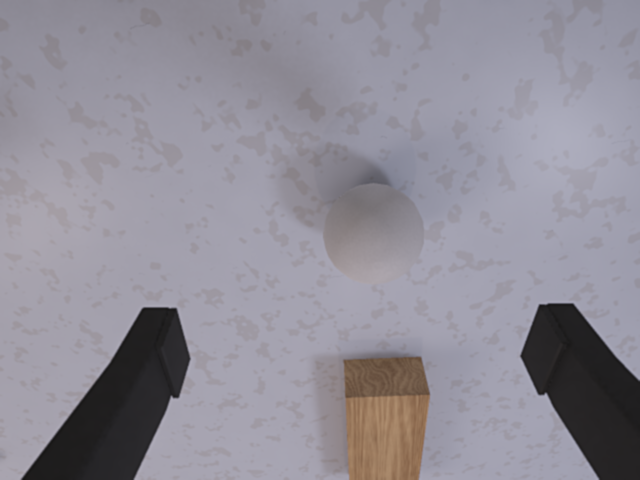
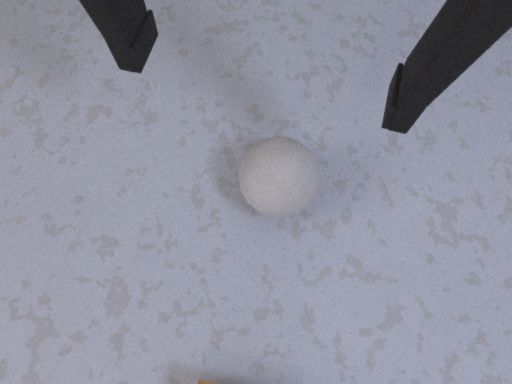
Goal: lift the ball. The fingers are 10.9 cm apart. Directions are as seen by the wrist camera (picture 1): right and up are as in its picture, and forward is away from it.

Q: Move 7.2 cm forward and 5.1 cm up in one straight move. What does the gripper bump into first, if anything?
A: Nothing
